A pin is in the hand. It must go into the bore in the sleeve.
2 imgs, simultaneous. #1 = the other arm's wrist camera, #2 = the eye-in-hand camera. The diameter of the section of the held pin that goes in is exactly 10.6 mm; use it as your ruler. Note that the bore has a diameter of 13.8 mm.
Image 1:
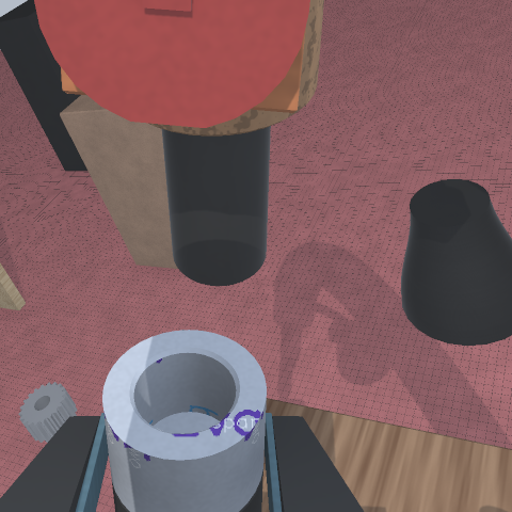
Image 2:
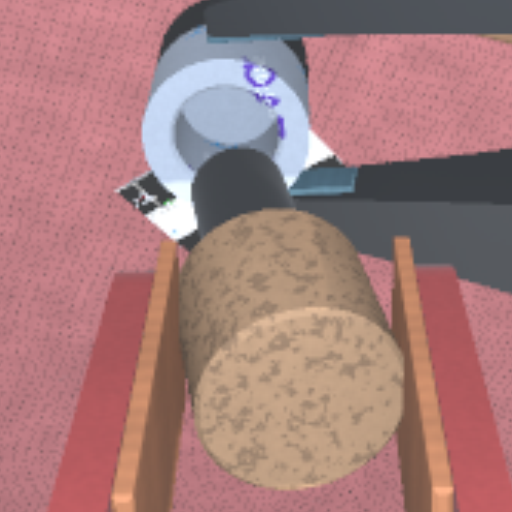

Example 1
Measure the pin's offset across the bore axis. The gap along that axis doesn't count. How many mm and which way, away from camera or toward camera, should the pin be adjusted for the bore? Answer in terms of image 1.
3.1 mm away from the camera.
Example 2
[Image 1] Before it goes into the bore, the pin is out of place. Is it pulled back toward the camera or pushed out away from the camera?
Pulled back
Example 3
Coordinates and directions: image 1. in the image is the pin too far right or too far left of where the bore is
too far right
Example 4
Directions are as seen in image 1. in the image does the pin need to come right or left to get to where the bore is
left
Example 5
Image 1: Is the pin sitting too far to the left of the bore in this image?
No
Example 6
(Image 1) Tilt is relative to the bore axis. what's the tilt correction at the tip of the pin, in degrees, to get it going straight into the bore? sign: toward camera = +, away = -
+10°
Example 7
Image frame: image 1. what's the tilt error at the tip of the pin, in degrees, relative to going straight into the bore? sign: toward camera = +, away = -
-10°
